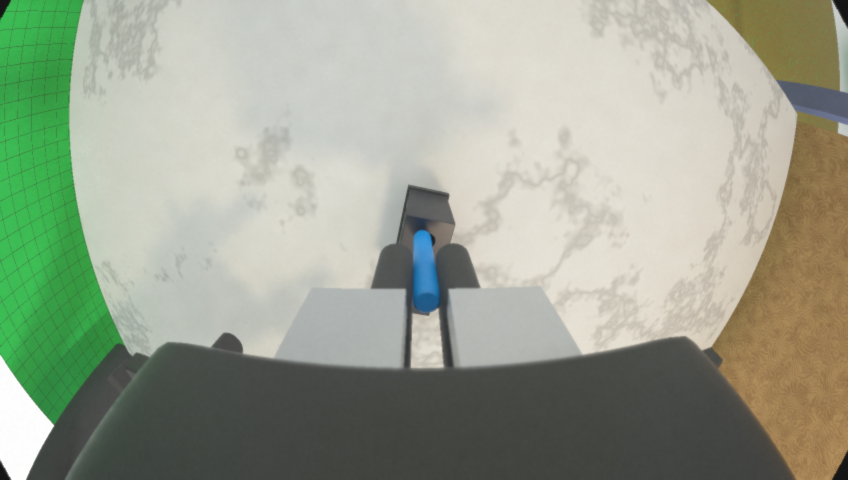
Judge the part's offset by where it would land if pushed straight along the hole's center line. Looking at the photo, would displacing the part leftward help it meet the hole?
No

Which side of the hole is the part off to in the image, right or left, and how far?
Left, 2.1 mm

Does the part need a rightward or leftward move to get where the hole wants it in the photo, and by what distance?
Rightward, 2.1 mm

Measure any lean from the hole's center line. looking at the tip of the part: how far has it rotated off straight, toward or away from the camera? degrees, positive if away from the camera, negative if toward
+5.7°

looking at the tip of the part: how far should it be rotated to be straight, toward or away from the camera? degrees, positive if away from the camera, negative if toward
-5.7°

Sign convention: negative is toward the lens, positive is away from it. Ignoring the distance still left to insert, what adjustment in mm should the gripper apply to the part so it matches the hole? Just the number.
2.9
